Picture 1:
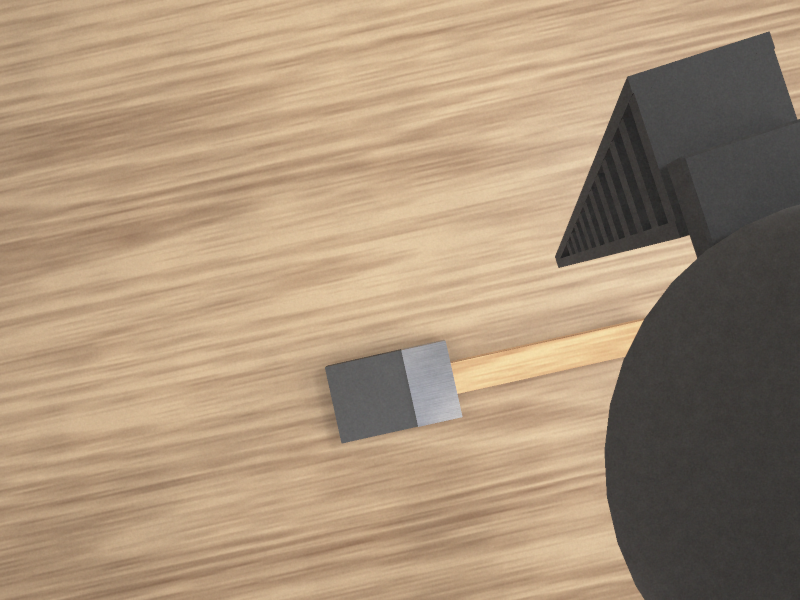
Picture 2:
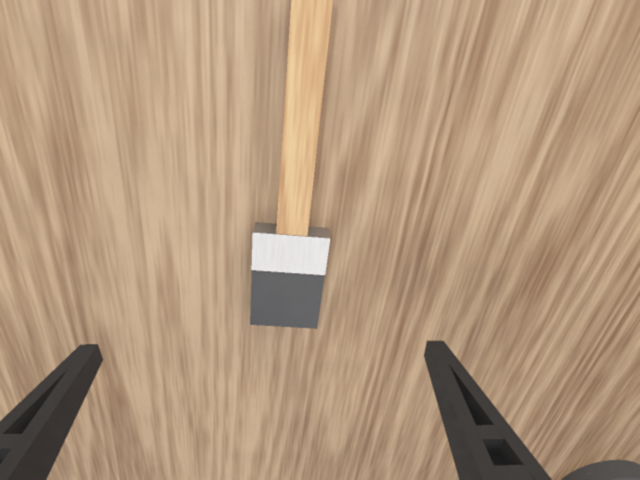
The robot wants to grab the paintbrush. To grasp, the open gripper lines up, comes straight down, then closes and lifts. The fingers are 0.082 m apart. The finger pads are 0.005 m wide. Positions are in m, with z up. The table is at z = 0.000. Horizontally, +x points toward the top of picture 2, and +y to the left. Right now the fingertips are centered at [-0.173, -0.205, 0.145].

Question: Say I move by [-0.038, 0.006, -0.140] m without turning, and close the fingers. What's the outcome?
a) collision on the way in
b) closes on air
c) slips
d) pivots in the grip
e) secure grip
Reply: e

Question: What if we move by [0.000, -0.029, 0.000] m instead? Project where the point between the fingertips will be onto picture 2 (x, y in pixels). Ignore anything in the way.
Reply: [379, 347]
